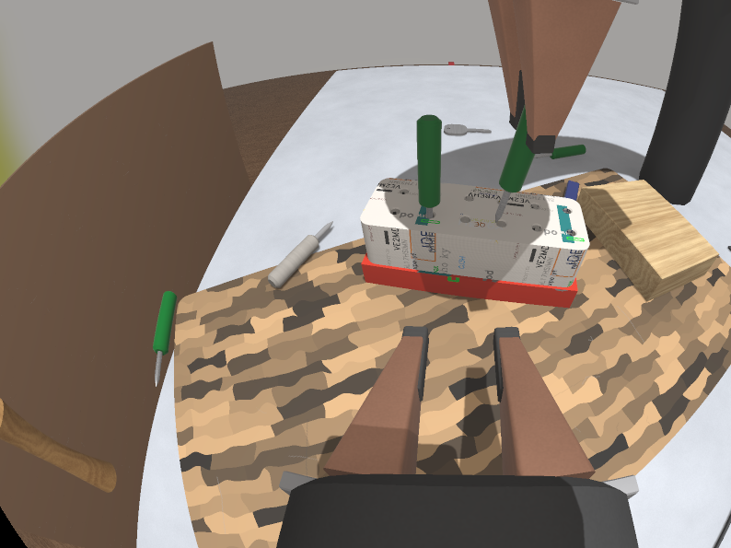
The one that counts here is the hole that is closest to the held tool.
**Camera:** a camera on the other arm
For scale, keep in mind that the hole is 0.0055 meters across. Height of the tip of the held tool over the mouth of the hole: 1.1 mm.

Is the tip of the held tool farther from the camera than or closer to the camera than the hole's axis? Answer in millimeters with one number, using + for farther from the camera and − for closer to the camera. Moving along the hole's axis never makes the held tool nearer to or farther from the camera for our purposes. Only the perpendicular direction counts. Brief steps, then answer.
Tip at x=495, y=222, hole at x=501, y=223
Gap along the axis ≈ 1.1 mm
Pushed straight in, it lands at x=495, y=223
Its miss has a component of 1.7 px closer to the camera
Scale that way ≈ 1.16 px/mm
Offset = 1.7 / 1.16 = 1.5 mm
So: -1.5
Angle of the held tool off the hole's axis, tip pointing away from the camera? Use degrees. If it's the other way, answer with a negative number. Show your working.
If it were straight, the held tool would be seen about 51° from end-on
It's seen about 48° from end-on
Its top leans 51 - 48 = 3° closer to the camera, so its tip points farther from the camera
So: 3
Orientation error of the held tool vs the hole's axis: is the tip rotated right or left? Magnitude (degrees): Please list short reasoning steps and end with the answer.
Tip at x=495, y=222
30 mm back along its center line: x=512, y=179
If it were straight, that would be at x=503, y=175
The difference has a component of 9.6 px right
At about 2.05 px/mm, that's 9.6 / 2.05 = 4.7 mm
Its top leans asin(4.7 / 30) = 9° that way, so its tip points left
So: 9° left
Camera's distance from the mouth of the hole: 18.2 cm
